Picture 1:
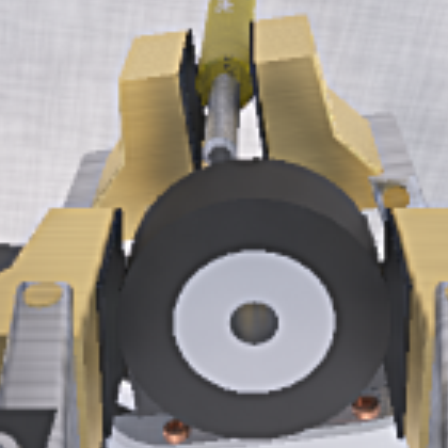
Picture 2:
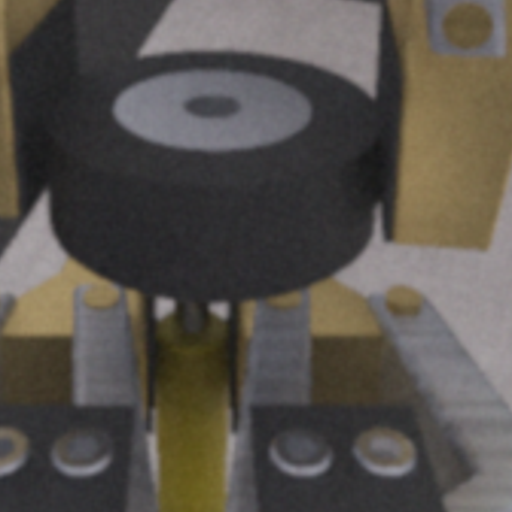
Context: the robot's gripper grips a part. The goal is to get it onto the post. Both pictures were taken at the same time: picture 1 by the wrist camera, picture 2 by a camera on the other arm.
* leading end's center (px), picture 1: (253, 270)
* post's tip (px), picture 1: (220, 156)
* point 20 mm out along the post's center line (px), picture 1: (214, 222)
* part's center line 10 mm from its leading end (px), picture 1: (254, 309)
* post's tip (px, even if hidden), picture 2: (191, 144)
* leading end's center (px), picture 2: (211, 210)
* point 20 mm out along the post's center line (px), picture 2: (191, 6)
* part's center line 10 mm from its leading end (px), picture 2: (212, 133)
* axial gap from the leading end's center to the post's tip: 0.4 mm
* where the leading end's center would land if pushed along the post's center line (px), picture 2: (211, 213)
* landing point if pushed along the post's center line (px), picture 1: (253, 269)

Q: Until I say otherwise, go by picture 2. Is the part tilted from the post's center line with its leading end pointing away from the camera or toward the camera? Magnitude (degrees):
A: away, 1 deg

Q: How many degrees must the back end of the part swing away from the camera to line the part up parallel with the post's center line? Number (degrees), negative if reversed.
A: 1

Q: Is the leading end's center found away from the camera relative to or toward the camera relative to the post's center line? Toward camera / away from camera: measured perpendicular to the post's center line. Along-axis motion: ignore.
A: toward

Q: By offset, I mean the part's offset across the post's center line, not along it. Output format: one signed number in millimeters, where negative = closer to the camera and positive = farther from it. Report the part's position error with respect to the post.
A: -19.1

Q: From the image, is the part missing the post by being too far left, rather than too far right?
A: No

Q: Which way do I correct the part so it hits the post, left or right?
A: left

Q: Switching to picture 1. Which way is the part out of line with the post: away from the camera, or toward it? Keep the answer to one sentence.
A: It is out of line away from the camera.

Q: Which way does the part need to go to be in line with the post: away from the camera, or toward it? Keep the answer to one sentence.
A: It needs to go toward the camera.

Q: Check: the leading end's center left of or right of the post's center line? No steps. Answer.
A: right
